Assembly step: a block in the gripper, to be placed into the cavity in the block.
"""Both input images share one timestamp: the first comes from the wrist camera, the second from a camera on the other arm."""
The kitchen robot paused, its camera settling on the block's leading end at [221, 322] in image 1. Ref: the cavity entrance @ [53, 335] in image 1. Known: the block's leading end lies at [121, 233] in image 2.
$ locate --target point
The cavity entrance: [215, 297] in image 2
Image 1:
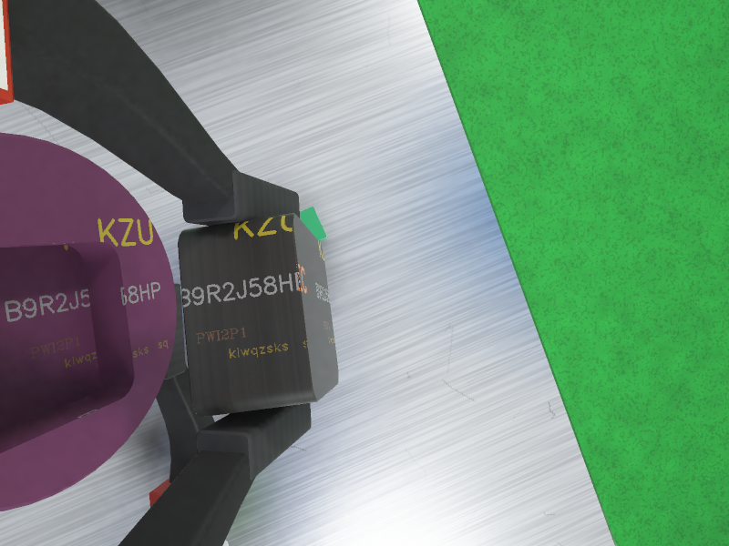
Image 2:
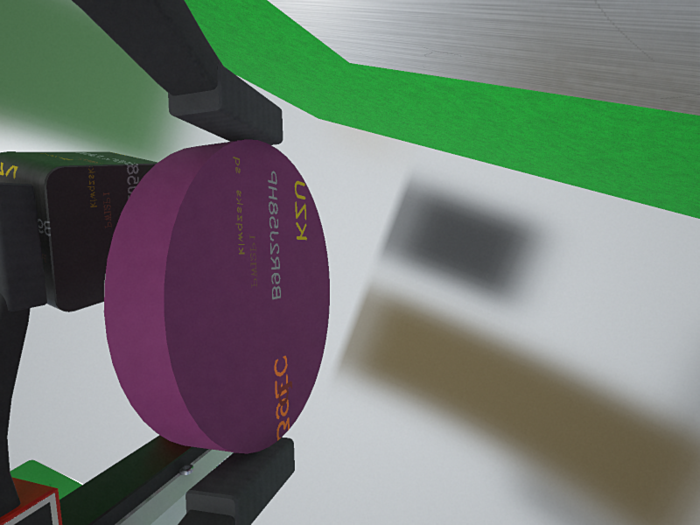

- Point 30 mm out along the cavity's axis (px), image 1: [157, 335]
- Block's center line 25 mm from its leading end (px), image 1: [318, 308]
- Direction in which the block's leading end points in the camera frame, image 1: [-0.99, 0.14, 0.05]
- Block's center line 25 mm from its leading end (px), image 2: [67, 216]
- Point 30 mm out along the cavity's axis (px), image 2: [133, 296]
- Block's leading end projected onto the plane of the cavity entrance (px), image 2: [209, 228]
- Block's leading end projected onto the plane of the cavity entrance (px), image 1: [121, 324]

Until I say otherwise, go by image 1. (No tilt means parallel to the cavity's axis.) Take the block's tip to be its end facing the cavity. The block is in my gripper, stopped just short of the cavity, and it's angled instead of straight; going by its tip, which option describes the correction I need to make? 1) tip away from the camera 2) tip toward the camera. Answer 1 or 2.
1

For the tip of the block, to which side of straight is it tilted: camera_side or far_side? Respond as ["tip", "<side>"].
["tip", "camera_side"]

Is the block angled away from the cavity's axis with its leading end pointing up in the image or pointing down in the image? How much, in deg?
Down, 7.2 degrees

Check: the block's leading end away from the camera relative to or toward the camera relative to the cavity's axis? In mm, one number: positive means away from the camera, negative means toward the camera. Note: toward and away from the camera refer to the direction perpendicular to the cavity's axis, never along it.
+19.2

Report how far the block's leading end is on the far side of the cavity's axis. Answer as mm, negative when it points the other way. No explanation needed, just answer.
+19.2

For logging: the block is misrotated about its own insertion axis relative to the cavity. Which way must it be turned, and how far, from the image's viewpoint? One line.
counterclockwise 12.1 degrees

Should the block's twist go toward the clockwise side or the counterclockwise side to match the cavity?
counterclockwise

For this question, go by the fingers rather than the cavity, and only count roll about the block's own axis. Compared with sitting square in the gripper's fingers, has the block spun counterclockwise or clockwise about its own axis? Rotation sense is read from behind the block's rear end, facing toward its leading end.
Clockwise

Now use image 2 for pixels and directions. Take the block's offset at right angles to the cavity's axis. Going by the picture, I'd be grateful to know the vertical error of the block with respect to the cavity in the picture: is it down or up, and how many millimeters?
Up, 19.3 mm

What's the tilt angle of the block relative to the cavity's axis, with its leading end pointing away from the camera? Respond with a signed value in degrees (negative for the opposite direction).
-4.1
